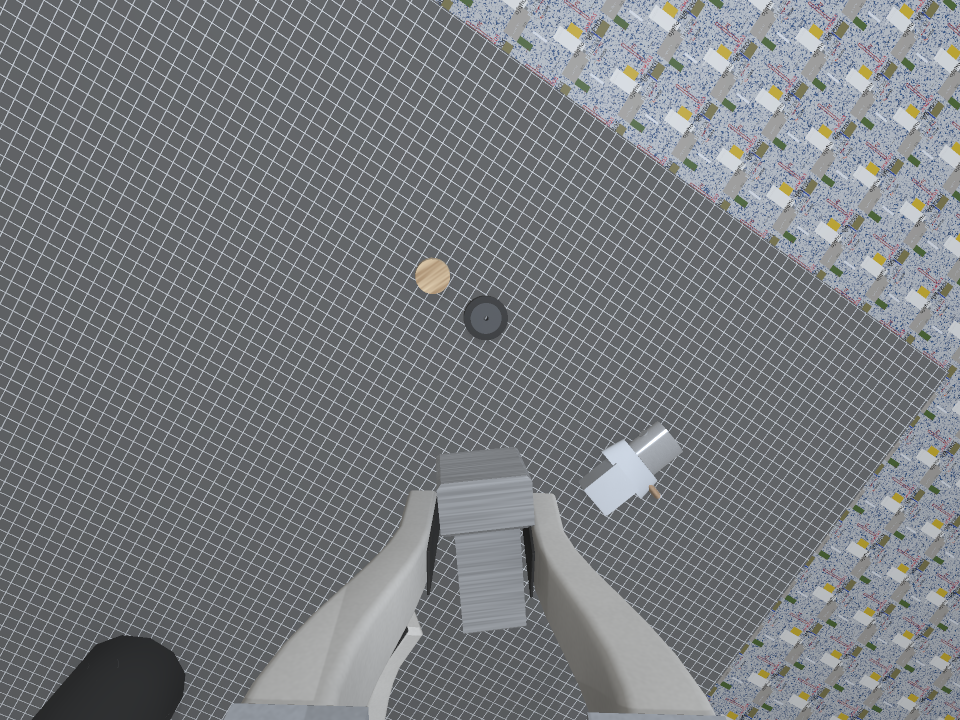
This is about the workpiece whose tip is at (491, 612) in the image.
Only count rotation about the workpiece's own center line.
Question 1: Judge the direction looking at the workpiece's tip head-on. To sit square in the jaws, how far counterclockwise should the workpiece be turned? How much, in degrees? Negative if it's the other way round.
6
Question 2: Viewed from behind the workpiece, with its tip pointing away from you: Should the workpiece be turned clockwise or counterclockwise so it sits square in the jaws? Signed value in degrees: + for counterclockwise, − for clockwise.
-6
